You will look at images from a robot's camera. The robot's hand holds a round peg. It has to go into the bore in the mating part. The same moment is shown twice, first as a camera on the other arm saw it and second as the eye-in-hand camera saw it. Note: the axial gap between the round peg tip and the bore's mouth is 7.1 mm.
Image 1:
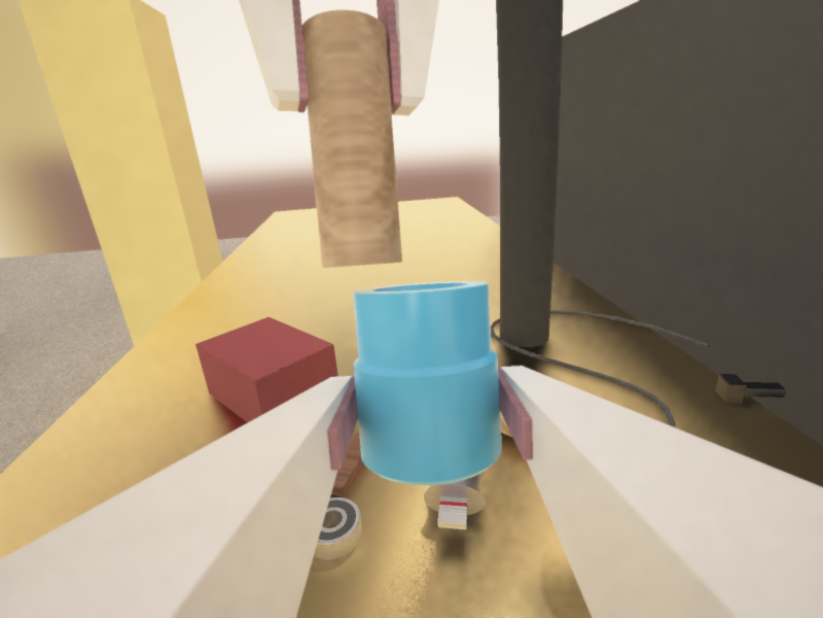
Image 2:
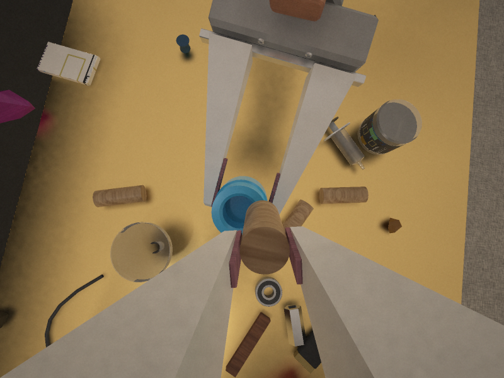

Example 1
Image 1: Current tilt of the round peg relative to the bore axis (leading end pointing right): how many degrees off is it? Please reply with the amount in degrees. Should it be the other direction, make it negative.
0
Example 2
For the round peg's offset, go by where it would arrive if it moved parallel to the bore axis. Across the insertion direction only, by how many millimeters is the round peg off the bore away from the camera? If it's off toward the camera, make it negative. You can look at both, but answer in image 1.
-2.5 mm
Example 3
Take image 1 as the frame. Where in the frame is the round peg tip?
(362, 265)
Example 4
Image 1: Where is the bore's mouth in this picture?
(420, 286)
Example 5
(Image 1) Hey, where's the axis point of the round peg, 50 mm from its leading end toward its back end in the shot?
(346, 68)
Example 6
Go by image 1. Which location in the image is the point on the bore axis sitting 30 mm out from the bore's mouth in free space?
(412, 175)
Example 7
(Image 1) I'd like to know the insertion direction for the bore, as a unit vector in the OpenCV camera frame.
[0.07, 0.99, 0.11]
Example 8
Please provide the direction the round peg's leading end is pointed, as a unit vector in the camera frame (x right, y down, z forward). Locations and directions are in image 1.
[0.07, 0.99, 0.11]
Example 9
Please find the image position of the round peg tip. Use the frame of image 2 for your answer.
(262, 216)
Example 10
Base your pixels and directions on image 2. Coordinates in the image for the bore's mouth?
(239, 213)
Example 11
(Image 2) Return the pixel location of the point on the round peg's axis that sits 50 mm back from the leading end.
(264, 244)
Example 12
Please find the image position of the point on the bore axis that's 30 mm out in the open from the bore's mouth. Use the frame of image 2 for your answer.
(235, 225)
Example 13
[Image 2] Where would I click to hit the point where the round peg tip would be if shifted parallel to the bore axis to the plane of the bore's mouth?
(262, 214)
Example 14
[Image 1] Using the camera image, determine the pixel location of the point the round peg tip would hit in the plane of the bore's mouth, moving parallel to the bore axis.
(364, 291)
